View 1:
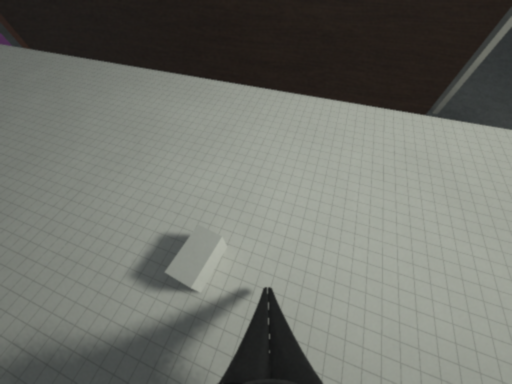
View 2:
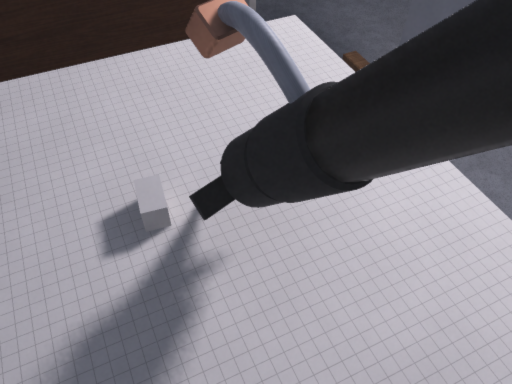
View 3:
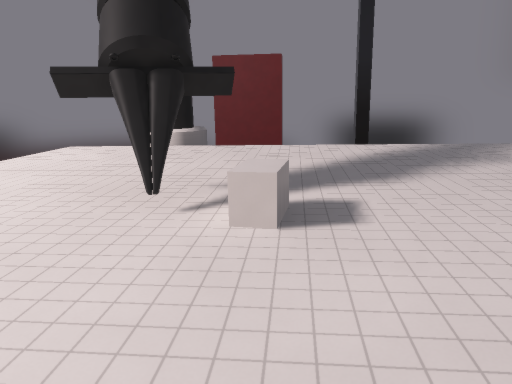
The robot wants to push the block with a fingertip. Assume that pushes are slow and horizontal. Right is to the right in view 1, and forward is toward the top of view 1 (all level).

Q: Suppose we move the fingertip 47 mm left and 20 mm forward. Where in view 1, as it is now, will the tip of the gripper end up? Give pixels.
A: (207, 261)

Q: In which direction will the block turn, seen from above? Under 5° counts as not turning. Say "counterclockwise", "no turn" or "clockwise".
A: no turn

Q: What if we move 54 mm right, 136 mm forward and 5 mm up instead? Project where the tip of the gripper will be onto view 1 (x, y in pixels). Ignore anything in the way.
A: (314, 148)

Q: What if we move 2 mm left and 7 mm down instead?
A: (264, 290)

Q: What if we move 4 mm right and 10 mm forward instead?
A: (272, 273)

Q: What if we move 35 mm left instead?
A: (218, 289)

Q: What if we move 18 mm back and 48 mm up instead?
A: (271, 318)
